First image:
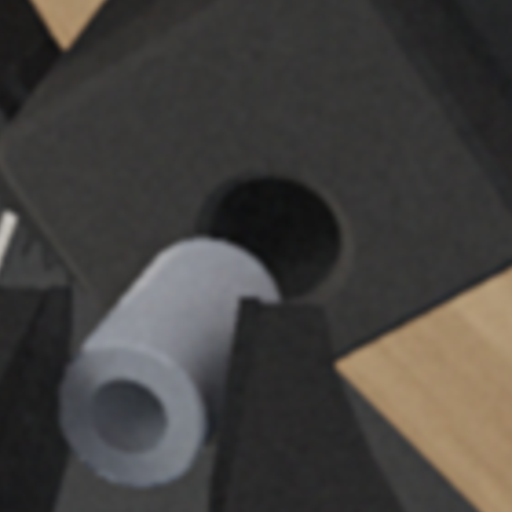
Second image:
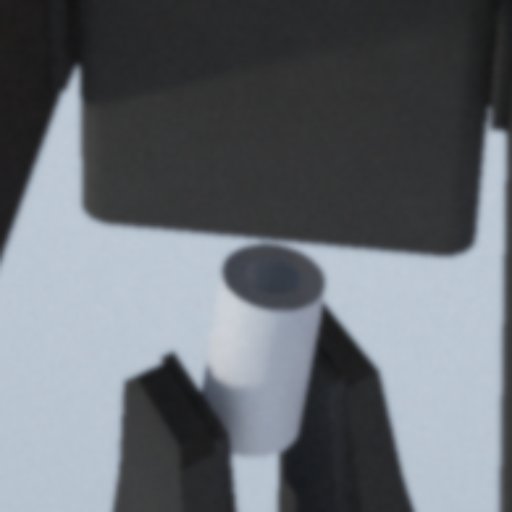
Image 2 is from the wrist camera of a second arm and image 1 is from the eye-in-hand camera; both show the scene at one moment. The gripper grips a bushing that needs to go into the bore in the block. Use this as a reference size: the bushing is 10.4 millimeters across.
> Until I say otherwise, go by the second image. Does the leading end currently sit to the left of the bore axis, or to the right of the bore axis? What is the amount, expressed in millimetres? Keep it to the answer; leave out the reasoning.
Left, 0.8 mm
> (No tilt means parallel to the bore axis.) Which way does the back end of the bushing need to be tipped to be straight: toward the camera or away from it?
The back end needs to be tipped away from the camera.
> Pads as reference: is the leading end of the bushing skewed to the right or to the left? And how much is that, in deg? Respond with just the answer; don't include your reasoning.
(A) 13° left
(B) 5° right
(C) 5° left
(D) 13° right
D
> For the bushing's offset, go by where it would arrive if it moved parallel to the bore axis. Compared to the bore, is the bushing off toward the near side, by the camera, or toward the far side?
Toward the near side, 2.7 mm.
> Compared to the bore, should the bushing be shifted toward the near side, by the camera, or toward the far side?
Toward the far side, 2.7 mm.
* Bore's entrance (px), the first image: (273, 244)
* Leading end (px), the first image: (211, 307)
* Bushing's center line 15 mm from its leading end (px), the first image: (142, 397)
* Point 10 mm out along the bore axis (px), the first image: (253, 296)
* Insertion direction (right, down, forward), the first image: [0.19, -0.35, 0.92]
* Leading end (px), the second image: (273, 276)
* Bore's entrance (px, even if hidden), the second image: (287, 118)
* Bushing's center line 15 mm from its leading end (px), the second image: (251, 399)
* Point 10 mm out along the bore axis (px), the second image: (283, 203)
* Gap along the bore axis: 16.7 mm
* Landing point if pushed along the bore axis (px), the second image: (278, 135)
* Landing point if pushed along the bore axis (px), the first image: (248, 218)
